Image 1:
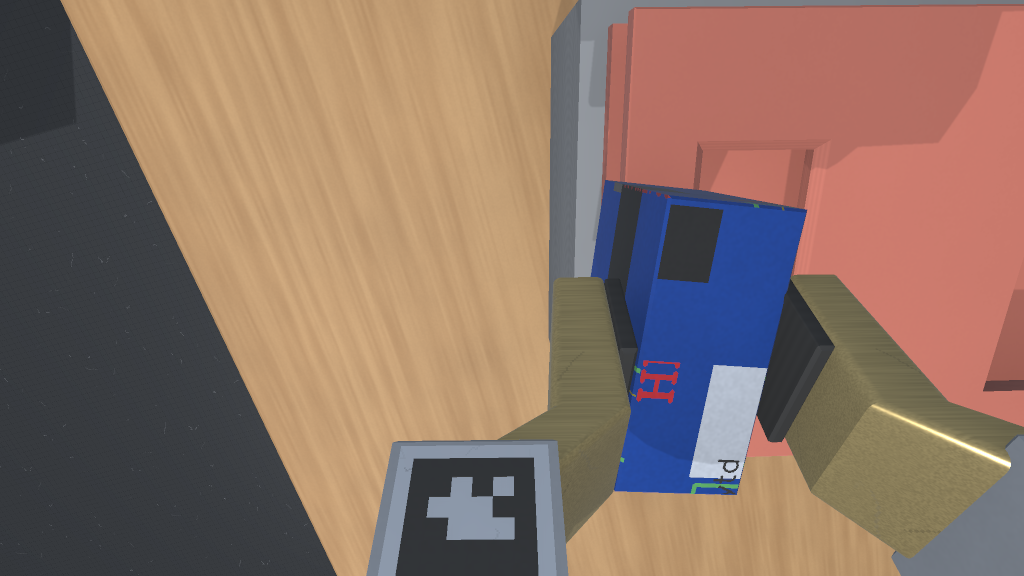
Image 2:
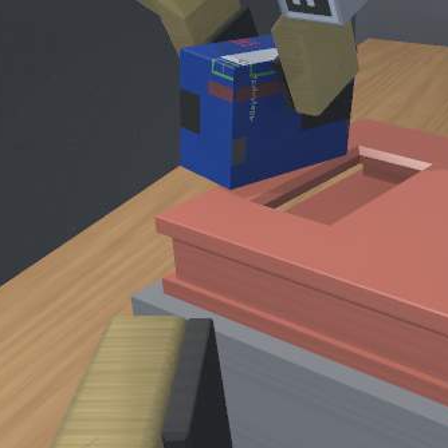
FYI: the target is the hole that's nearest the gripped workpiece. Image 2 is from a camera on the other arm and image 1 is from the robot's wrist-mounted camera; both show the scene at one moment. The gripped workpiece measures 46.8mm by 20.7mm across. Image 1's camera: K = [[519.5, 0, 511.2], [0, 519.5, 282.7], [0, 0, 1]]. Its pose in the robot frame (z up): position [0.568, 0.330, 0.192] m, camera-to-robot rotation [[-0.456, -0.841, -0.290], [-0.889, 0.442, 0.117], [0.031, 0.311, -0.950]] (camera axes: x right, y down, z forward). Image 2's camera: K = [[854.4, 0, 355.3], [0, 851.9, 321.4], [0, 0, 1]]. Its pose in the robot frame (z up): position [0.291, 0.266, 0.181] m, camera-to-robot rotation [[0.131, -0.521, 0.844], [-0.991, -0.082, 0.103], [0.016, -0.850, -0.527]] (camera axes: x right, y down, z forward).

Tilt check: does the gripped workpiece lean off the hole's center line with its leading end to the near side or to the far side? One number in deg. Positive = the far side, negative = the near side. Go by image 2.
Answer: 0
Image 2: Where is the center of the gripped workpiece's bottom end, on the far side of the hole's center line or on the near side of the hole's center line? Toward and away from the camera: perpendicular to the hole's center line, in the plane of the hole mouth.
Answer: far side
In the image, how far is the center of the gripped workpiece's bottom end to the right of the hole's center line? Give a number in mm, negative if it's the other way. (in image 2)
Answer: -22.4
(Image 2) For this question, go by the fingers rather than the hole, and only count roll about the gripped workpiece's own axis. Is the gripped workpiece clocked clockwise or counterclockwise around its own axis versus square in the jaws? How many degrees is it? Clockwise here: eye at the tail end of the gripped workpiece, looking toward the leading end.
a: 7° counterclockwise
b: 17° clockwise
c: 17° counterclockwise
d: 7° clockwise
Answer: d
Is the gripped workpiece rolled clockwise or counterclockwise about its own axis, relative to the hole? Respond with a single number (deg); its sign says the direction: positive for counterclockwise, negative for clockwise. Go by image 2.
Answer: -7
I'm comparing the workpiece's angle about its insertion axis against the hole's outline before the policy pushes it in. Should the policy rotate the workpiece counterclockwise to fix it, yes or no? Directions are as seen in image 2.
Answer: Yes.
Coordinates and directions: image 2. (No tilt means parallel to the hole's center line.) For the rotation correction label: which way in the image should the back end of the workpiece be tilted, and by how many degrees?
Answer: Left, 5°
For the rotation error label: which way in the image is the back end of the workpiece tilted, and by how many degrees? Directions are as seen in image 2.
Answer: Right, 5°
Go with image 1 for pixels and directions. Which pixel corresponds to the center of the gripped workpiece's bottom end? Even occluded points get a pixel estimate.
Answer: (635, 297)
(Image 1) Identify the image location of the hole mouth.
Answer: (747, 269)
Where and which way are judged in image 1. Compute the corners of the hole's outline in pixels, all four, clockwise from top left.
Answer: (706, 151), (820, 149), (783, 371), (684, 373)
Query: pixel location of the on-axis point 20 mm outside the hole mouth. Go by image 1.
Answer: (800, 301)
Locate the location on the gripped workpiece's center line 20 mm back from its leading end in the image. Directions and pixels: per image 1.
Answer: (672, 330)
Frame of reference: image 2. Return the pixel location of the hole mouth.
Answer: (345, 181)
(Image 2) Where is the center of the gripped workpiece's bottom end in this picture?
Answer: (266, 160)
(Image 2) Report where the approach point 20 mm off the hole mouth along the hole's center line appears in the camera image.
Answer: (346, 112)
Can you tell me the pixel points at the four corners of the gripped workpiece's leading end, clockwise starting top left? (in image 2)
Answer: (182, 166), (297, 136), (344, 155), (230, 190)
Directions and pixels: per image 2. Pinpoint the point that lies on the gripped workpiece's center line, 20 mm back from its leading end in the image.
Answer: (270, 93)
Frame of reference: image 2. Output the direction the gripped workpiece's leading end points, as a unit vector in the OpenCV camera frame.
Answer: [-0.10, 0.85, 0.52]
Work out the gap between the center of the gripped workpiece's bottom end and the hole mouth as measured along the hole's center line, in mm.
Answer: 2.2
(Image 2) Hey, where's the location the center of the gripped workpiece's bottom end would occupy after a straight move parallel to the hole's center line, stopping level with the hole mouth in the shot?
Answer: (267, 168)
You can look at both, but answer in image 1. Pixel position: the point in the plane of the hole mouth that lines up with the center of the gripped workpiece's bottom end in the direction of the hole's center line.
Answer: (632, 294)
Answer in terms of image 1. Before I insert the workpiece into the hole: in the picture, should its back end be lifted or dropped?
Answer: Dropped
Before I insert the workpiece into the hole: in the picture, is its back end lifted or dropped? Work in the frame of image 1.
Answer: Lifted
